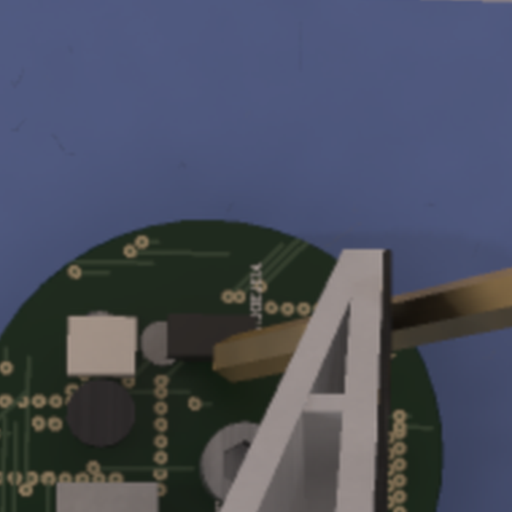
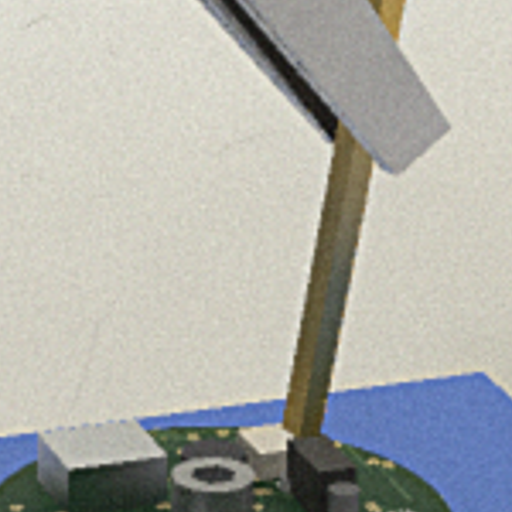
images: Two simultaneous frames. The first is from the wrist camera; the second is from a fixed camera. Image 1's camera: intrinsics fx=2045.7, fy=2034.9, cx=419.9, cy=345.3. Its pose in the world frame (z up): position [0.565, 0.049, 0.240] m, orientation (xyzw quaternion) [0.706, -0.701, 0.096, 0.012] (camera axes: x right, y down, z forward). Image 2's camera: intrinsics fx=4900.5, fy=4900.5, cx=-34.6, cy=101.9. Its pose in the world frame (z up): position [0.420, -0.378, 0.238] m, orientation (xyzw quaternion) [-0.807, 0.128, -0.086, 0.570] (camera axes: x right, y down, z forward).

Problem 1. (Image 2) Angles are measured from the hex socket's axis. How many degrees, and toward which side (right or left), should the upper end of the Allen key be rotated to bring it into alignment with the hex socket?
7° to the left
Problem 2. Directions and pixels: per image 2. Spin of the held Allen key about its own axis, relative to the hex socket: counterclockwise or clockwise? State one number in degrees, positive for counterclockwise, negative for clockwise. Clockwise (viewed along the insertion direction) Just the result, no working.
0
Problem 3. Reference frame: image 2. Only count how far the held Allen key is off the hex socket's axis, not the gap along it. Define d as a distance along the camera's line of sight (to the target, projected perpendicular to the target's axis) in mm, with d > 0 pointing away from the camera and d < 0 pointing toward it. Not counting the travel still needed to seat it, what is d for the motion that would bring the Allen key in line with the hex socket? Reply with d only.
-5.1
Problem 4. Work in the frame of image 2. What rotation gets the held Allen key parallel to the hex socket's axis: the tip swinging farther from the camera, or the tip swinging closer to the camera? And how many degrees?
20° closer
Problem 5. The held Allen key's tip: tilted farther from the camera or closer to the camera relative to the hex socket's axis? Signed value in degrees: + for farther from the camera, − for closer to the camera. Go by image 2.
20
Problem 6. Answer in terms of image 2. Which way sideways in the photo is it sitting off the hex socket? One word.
right
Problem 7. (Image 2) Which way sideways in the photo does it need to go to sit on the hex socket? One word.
left
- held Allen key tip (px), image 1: (231, 359)
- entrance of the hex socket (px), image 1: (245, 464)
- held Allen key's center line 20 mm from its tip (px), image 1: (326, 338)
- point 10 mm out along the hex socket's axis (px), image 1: (252, 458)
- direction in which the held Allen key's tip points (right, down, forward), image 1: [-0.49, 0.10, 0.86]
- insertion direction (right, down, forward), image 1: [-0.15, 0.12, 0.98]
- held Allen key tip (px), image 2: (301, 426)
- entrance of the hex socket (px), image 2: (213, 474)
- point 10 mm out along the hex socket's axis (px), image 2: (214, 380)
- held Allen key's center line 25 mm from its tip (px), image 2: (338, 236)
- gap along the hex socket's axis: 3.1 mm
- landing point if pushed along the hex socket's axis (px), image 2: (301, 455)
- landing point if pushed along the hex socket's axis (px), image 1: (229, 362)
